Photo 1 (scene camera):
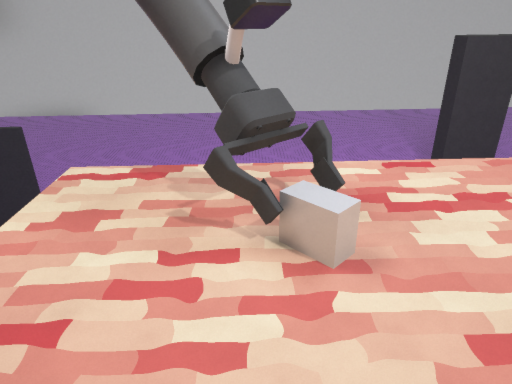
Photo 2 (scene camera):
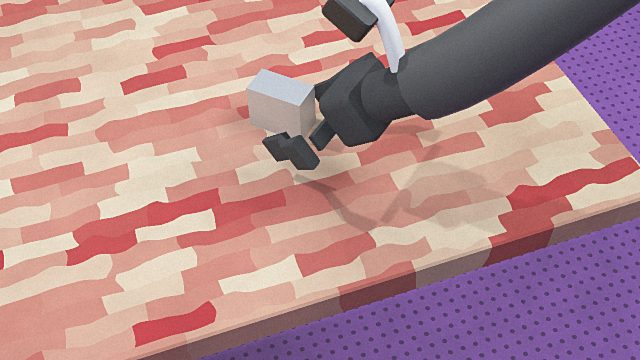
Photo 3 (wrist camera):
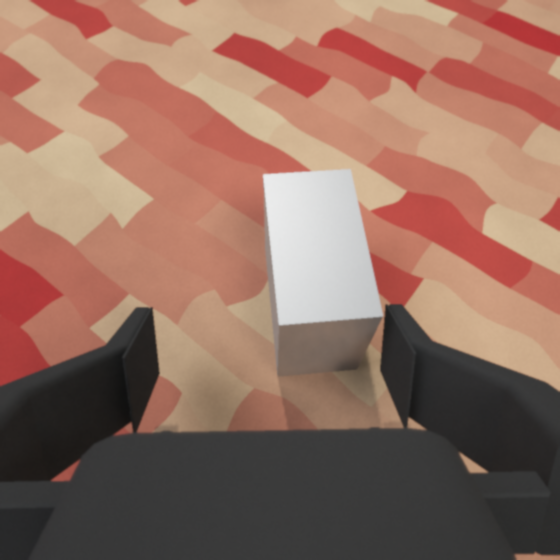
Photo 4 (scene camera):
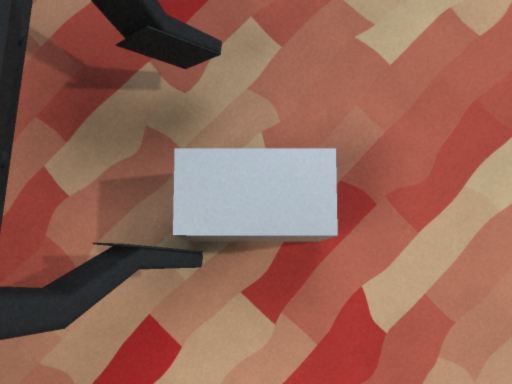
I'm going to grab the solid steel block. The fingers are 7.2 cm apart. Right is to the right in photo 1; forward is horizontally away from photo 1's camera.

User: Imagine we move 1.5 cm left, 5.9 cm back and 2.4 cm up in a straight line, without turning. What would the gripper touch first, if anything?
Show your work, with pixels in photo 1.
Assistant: Path of the gripper's tip: (307, 202) to (298, 210)
Height above the table: 2.6 cm to 5.0 cm
After 4.8 cm, a finger hits the solid steel block at (335, 191).
Answer: The solid steel block
